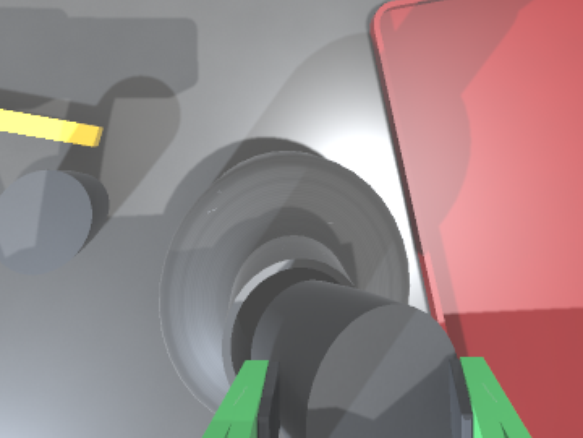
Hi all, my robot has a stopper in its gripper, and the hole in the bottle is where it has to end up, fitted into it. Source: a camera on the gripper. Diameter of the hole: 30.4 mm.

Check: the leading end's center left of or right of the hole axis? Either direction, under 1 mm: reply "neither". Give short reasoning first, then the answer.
Leading end at (307, 345), hole at (297, 339)
Gap along the axis ≈ 4.6 mm
Pushed straight in, it lands at (305, 338)
Its miss has a component of 8.6 px right
Scale that way ≈ 4.42 px/mm
Offset = 8.6 / 4.42 = 1.9 mm
Answer: Right
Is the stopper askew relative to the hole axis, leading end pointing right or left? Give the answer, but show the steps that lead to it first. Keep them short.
Leading end at (307, 345)
30 mm back along its center line: (371, 393)
If it were straight, that would be at (318, 398)
The difference has a component of 54.3 px right
At about 5.6 px/mm, that's 54.3 / 5.6 = 9.7 mm
Its rear end leans asin(9.7 / 30) = 19° that way, so its leading end points left
Answer: Left
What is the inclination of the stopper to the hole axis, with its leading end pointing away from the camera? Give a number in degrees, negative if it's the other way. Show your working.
Leading end at (307, 345)
30 mm back along its center line: (371, 393)
If it were straight, that would be at (318, 398)
The difference has a component of 16.4 px farther from the camera
At about 6.28 px/mm, that's 16.4 / 6.28 = 2.6 mm
Its rear end leans asin(2.6 / 30) = 5° that way, so its leading end points closer to the camera
Answer: -5
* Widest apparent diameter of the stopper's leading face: 137 px
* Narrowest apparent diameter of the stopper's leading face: 104 px
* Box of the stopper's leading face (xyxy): [250, 280, 358, 414]
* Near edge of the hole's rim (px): (284, 269)
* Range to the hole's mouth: 17.0 cm
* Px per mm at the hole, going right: 4.4
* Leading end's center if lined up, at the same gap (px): (298, 346)
